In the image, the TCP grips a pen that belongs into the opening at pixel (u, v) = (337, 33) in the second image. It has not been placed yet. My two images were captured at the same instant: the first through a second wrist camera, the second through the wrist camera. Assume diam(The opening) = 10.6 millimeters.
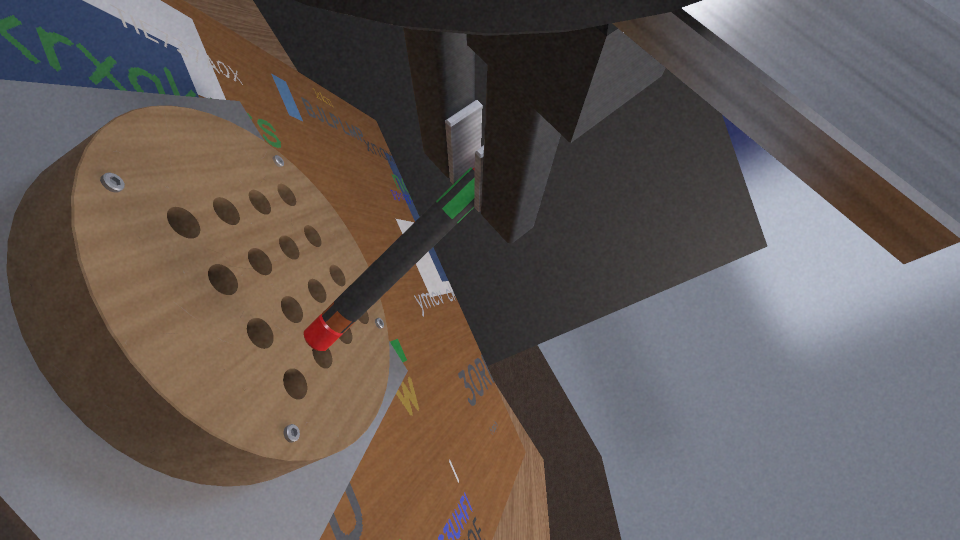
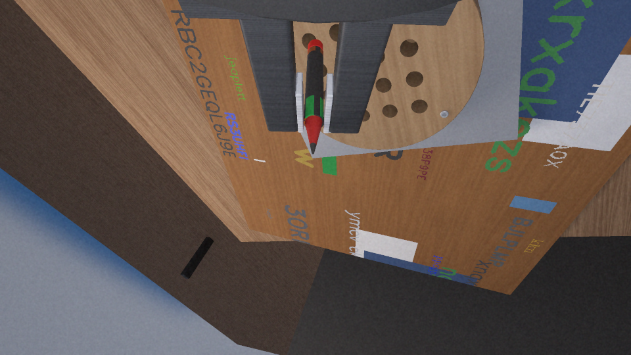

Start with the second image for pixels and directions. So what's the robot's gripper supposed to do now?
Swing the pen's rear end 18 deg left and 3 deg up in the image, pivoting on its leading end. Shift the pen 9 mm right and 4 mm up in the image. Then push it straight in.

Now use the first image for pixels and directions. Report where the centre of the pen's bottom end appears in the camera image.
(313, 342)

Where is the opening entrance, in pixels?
(260, 333)

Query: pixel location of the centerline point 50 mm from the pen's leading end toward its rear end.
(425, 232)

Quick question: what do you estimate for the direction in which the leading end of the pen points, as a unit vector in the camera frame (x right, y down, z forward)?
[-0.72, 0.68, 0.12]

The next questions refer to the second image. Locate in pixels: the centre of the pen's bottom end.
(315, 46)

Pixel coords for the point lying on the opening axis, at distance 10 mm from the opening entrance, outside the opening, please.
(332, 39)

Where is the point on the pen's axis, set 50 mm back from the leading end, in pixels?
(314, 92)

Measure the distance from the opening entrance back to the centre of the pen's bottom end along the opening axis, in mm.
14 mm

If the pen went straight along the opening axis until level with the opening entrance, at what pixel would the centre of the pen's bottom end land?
(322, 37)

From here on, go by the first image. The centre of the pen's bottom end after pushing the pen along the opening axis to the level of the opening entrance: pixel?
(278, 359)

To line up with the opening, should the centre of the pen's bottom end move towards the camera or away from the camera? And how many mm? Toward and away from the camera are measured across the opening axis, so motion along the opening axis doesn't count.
towards, 1 mm

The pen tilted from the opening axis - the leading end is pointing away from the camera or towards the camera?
towards

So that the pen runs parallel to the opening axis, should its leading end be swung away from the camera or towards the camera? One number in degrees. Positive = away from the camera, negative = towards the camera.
8
